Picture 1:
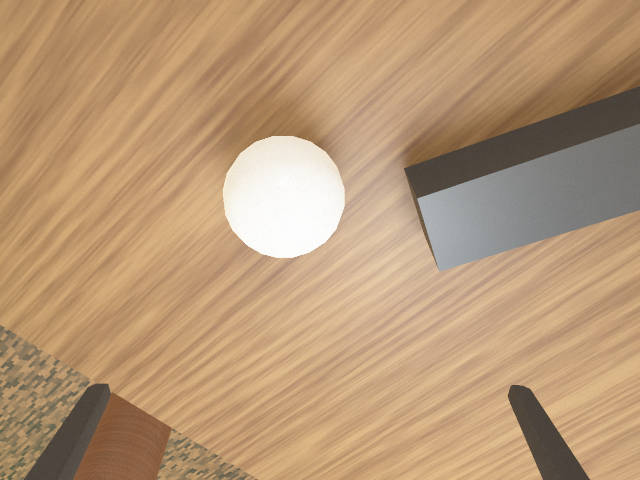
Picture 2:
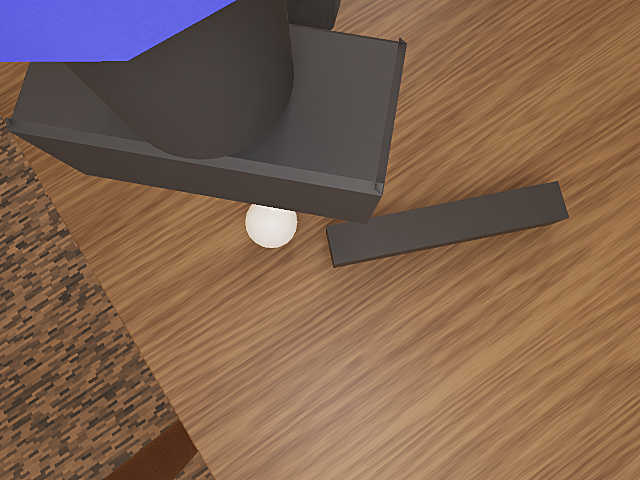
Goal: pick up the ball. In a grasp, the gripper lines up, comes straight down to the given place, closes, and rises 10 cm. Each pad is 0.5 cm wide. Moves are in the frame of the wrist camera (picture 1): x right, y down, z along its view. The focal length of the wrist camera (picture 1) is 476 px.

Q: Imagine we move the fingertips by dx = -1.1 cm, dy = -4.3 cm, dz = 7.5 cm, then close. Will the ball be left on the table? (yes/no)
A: no

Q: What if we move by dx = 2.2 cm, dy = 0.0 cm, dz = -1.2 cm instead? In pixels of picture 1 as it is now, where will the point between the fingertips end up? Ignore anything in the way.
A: (419, 408)

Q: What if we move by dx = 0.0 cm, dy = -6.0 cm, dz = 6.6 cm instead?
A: (314, 168)

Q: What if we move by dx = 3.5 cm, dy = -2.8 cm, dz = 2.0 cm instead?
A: (442, 263)

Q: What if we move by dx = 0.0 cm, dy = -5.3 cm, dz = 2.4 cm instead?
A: (312, 170)

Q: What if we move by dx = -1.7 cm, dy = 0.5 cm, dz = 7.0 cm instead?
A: (268, 343)
